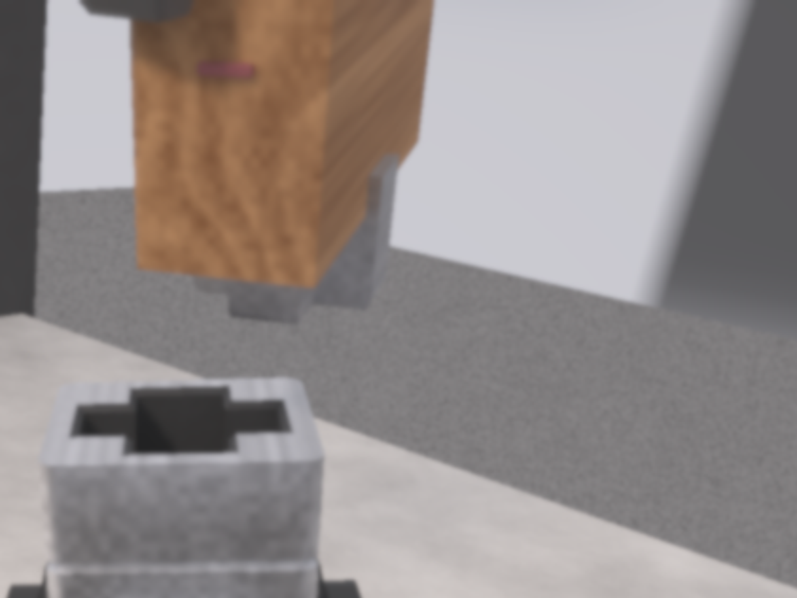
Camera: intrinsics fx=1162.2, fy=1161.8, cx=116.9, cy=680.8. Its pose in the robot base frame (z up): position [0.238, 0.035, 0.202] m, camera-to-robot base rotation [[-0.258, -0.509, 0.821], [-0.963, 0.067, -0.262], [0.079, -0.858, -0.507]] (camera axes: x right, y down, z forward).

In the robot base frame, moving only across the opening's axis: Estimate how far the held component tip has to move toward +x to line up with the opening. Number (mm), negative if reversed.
-1.8
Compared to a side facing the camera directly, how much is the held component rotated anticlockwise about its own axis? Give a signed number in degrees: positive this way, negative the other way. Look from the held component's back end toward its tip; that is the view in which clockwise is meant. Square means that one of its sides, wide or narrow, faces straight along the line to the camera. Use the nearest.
-15
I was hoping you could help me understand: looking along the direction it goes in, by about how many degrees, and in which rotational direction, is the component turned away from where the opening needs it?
20° clockwise
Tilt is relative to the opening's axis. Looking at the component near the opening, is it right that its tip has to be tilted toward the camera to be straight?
Yes
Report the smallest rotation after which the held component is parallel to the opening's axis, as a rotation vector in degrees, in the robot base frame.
[3, 9, -1]
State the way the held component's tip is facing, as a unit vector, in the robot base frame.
[0.12, -0.16, -0.98]
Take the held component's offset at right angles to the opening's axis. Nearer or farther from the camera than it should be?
farther
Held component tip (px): [288, 288]
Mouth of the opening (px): [180, 417]
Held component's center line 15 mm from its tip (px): [299, 93]
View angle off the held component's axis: 69°
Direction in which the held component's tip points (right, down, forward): [0.04, 0.77, 0.64]
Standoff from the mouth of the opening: 9.4 mm
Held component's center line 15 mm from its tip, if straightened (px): [296, 88]
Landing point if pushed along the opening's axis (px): [284, 398]
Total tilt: 9°
